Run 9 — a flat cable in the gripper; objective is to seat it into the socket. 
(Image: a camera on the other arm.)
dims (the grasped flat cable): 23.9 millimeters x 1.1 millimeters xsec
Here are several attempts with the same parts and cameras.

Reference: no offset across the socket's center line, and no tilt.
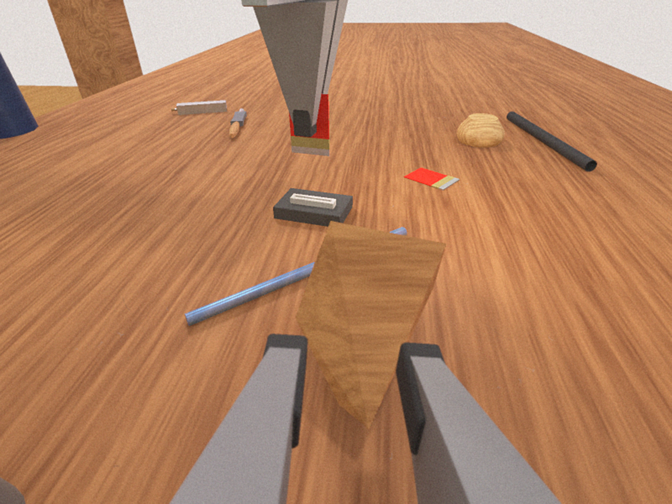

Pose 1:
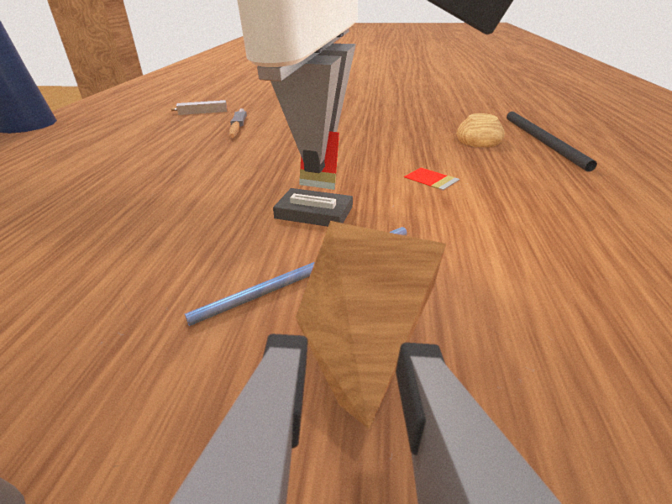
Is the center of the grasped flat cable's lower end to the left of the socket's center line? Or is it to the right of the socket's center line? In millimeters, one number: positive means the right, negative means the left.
+2.9

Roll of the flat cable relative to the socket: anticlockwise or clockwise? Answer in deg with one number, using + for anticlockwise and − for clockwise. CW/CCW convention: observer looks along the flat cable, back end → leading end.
-1.1

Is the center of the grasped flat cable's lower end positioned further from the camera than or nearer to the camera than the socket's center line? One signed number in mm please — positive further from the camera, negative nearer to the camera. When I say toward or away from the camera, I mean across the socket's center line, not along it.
+3.1

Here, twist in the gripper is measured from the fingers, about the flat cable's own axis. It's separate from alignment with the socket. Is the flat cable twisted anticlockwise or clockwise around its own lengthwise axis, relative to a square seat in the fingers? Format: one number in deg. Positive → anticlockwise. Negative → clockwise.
-0.1
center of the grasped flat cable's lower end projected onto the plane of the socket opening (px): (317, 195)
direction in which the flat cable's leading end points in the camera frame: [-0.08, 0.94, 0.33]
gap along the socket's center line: 6.2 mm

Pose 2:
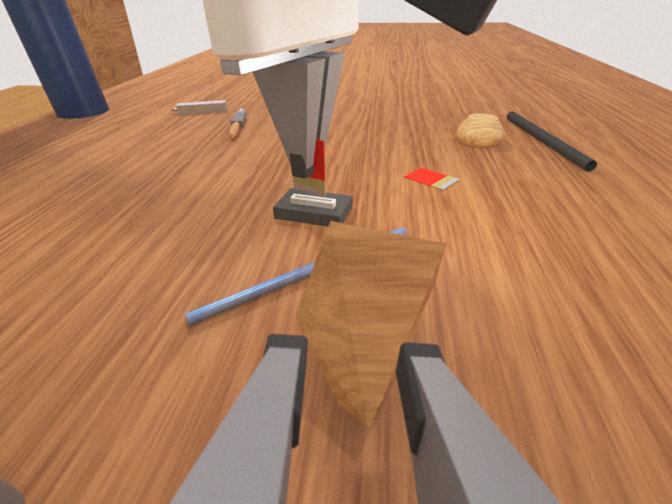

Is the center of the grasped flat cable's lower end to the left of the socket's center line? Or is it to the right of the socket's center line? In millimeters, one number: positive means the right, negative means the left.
-2.0

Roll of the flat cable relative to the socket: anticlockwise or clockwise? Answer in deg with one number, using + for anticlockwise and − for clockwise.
-14.7

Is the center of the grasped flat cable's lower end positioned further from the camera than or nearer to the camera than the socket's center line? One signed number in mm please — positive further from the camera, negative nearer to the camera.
-0.2

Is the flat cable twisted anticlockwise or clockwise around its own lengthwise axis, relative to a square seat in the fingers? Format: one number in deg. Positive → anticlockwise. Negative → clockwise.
-2.0
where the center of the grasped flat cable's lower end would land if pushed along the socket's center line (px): (309, 198)
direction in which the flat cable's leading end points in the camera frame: [0.00, 0.84, 0.54]
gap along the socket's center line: 4.4 mm

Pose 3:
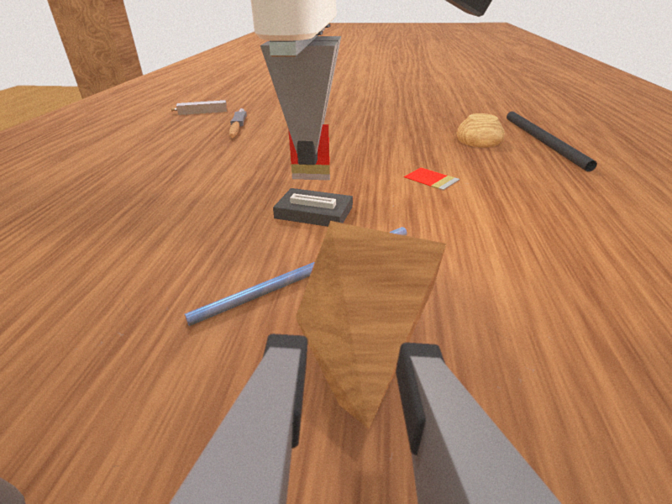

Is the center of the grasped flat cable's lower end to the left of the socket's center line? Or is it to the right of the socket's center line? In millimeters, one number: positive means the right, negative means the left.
-0.5

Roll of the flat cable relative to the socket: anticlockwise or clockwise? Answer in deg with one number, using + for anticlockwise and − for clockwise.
+11.8

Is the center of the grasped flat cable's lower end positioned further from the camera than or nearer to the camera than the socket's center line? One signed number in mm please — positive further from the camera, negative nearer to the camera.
+3.3

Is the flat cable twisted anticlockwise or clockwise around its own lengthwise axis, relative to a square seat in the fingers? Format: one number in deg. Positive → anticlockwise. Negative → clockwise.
0.0
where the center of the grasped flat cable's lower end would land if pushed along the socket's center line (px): (311, 195)
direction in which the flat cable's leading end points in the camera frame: [0.01, 0.82, 0.57]
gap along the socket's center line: 11.6 mm

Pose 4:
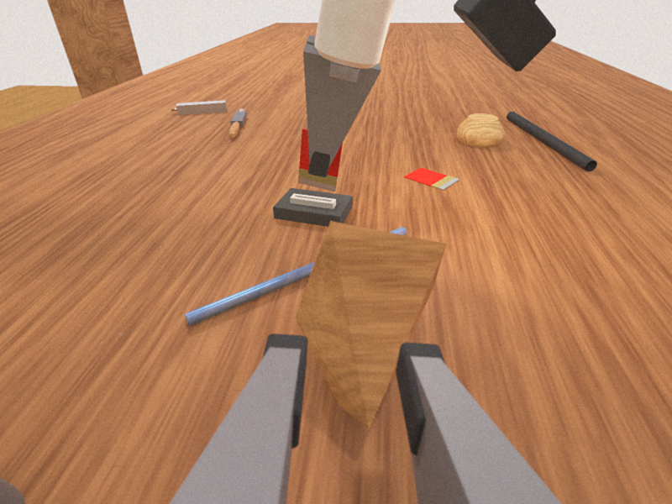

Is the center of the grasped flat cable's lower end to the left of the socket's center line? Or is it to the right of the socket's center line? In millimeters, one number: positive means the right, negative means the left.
+2.8

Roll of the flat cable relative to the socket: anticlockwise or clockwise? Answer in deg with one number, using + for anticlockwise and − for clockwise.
+3.9

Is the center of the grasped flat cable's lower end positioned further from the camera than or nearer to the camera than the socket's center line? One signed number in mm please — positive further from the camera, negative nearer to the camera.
-5.5

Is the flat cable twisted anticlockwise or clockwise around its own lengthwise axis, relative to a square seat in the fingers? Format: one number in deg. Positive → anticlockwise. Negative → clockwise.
-12.5
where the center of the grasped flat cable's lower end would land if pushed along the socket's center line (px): (317, 202)
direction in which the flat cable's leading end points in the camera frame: [-0.13, 0.76, 0.64]
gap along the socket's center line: 10.3 mm

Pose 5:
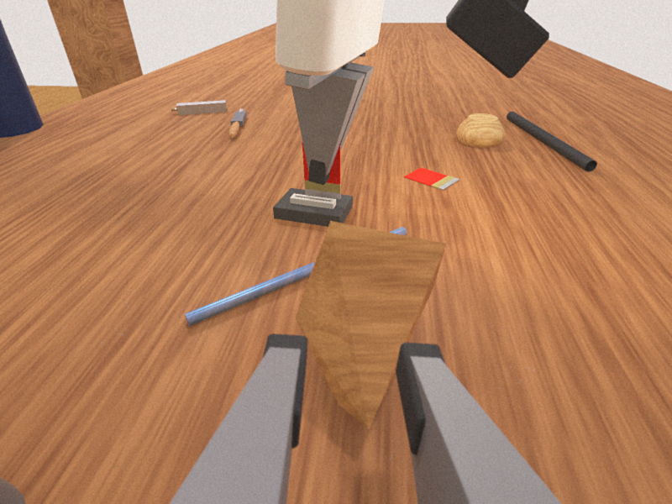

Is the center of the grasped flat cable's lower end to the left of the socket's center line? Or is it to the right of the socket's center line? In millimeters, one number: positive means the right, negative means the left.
+6.5

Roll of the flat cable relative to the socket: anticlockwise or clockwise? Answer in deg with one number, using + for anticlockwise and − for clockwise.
-0.2

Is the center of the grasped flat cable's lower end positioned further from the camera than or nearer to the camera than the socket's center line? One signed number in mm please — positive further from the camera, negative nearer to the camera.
+1.7

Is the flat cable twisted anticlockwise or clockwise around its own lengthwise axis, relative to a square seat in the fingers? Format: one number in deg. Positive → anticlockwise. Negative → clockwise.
0.0
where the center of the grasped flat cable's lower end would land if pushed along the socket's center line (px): (322, 196)
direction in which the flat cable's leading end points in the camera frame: [0.01, 0.82, 0.57]
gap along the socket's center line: 0.2 mm

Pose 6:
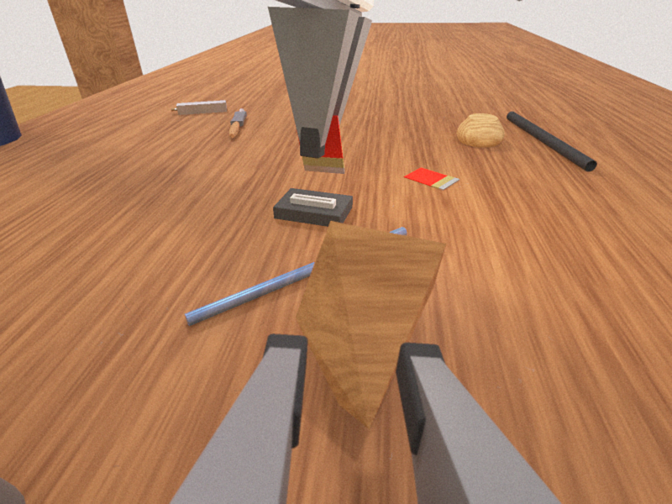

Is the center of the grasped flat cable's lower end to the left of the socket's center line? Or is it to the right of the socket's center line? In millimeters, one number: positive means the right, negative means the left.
+7.7

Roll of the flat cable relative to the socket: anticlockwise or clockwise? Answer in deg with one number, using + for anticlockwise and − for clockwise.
0.0

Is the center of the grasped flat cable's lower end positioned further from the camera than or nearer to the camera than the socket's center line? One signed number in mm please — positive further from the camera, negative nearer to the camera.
-17.2

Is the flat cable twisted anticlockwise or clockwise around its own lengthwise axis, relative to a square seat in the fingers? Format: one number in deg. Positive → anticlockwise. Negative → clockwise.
-0.8
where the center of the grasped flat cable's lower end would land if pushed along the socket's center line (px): (325, 210)
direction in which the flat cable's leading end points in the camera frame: [0.11, 0.68, 0.72]
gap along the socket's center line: 25.1 mm

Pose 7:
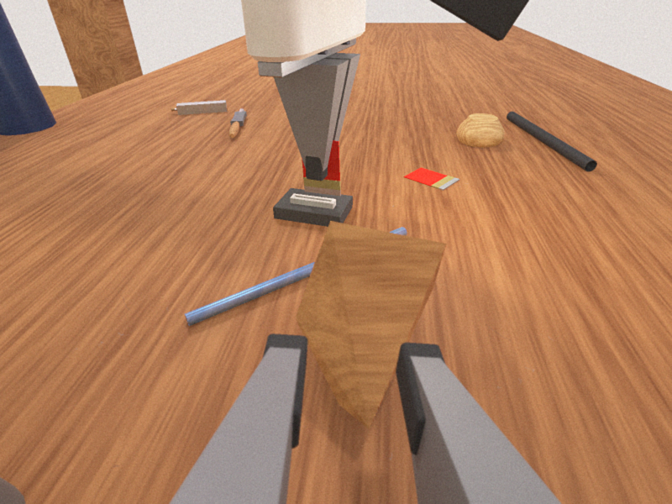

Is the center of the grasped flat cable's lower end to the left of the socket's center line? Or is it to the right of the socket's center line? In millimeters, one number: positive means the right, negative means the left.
+6.3

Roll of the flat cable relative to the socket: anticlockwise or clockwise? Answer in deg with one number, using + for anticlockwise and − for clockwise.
-1.1

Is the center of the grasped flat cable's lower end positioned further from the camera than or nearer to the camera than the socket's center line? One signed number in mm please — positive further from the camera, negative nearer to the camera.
-2.3

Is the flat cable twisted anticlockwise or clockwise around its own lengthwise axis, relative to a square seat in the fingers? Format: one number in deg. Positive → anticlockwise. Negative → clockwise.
+1.5
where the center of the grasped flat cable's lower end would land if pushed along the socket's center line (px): (322, 199)
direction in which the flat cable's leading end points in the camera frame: [0.04, 0.81, 0.58]
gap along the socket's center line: 4.2 mm
